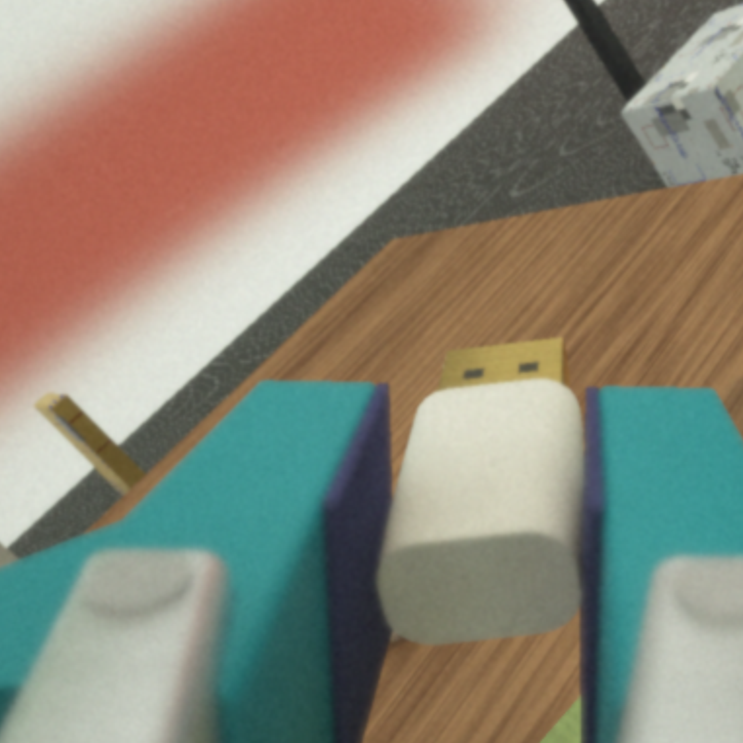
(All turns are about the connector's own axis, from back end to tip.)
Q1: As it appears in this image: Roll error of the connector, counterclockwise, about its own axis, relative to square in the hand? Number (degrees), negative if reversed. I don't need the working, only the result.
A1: 9
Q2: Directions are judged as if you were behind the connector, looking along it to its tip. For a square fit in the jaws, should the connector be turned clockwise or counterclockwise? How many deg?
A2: 9 degrees clockwise
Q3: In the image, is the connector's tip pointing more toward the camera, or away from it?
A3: Away
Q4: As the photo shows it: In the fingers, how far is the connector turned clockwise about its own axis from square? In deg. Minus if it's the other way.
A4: -9
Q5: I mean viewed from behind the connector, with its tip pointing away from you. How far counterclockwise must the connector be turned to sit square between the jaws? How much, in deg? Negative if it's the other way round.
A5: -9
